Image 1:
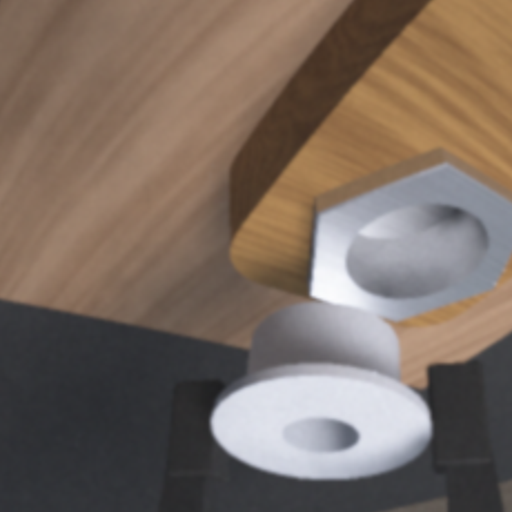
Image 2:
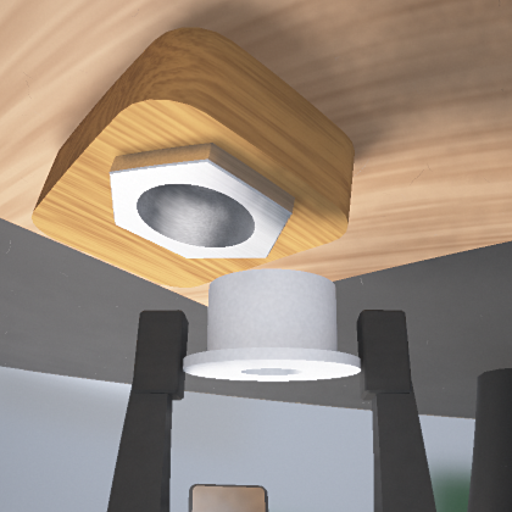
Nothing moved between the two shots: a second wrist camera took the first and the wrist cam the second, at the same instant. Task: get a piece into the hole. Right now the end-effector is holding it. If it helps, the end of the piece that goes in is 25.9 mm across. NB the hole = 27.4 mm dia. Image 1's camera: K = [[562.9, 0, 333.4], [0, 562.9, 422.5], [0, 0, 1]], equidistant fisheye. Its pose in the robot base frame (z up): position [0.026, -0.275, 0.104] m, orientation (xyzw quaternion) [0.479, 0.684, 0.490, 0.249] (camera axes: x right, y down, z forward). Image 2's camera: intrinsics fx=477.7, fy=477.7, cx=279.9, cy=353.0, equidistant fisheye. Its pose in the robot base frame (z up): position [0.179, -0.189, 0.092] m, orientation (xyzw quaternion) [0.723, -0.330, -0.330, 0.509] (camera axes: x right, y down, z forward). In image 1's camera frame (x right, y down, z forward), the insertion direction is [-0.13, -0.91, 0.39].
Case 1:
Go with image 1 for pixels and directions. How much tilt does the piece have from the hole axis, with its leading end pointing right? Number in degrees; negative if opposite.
8
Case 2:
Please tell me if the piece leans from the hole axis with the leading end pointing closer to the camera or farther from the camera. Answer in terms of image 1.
Farther
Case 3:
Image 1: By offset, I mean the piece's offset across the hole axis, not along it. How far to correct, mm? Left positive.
-20 mm
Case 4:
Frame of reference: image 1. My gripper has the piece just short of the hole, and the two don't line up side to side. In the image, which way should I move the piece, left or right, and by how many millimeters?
Right, 20 mm
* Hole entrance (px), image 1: (418, 255)
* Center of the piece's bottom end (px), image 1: (324, 349)
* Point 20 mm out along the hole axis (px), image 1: (442, 346)
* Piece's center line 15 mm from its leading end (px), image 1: (321, 425)
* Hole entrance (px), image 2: (194, 218)
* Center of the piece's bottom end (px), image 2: (272, 289)
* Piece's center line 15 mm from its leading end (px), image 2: (271, 362)
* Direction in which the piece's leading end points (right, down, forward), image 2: [0.00, -0.99, 0.15]
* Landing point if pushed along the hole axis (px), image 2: (282, 225)
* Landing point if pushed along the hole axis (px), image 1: (315, 280)
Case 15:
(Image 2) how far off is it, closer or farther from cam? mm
closer, 5 mm
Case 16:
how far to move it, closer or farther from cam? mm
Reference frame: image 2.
farther, 5 mm
